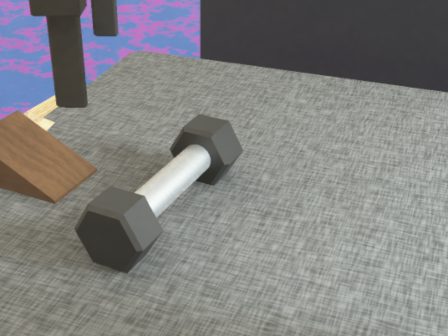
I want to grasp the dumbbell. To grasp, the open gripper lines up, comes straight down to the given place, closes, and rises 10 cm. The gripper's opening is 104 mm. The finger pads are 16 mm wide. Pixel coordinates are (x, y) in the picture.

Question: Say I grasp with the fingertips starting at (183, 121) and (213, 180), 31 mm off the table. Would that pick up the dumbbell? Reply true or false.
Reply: false
